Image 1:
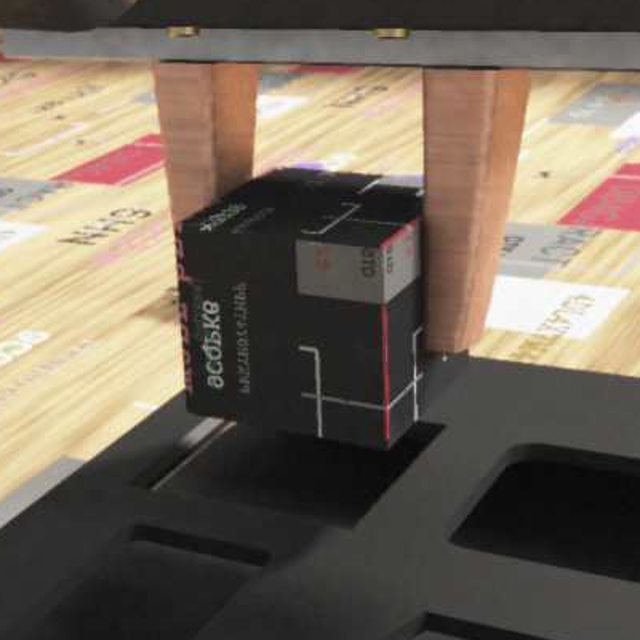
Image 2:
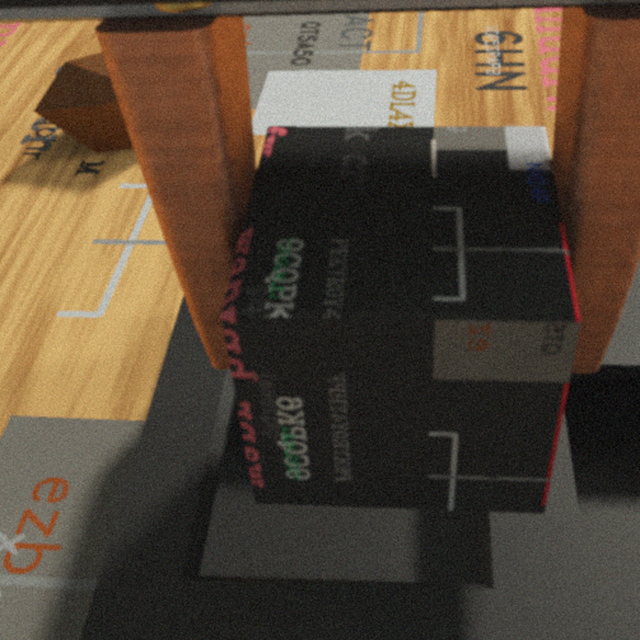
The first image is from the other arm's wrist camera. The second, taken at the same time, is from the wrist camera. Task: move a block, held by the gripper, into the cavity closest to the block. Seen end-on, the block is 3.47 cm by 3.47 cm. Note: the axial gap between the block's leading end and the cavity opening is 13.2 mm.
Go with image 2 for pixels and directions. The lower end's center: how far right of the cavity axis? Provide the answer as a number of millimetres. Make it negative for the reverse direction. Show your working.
Lower end at (401, 401), cavity at (345, 457)
Gap along the axis ≈ 13.2 mm
Pushed straight in, it lands at (402, 462)
Its miss has a component of 57.5 px right
Scale that way ≈ 6.88 px/mm
Offset = 57.5 / 6.88 = 8.4 mm
=> 8.4
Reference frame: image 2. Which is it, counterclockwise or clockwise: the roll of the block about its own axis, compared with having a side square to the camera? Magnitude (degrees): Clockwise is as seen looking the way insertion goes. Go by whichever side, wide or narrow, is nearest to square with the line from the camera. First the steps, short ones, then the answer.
Across its lower end, its midline runs from (277, 398) to (527, 405)
Square to the camera, that would run from (277, 400) to (527, 403)
So it's rolled about 1° clockwise
=> Clockwise, 1°
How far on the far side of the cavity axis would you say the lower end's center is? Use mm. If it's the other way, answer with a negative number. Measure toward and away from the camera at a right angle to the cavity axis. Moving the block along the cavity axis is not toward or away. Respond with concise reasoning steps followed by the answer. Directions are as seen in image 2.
Image 2: lower end at (401, 401), cavity at (345, 457)
Image 1: lower end at (330, 391), cavity at (290, 454)
Let g be the gap along the axis, d the offset away from image 2's camera, and s the offset to the right in image 2
s ≈ 8.4 mm
In image 2 it looks 6.6 mm out along the axis: 0.61 g + 0.79 d - 0.04 s = 6.6
In image 1 it looks 10.0 mm out along the axis: 0.9 g + 0.4 d - 0.16 s = 10.0
Solving: g = 13.2 mm, d = -1.5 mm
=> -1.5
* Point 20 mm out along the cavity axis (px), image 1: (282, 345)
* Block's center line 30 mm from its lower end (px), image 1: (323, 217)
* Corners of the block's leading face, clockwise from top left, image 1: (190, 414), (282, 341), (464, 368), (386, 450)
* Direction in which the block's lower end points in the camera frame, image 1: [0.08, 0.95, 0.30]
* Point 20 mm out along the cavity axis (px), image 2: (335, 363)
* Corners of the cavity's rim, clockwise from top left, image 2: (237, 362), (470, 364), (481, 578), (193, 569)
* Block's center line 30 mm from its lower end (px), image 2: (401, 225)
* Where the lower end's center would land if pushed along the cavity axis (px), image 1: (334, 463)
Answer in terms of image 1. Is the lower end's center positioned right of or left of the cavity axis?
Right
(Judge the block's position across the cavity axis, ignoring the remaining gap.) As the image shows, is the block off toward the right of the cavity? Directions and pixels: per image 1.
Yes
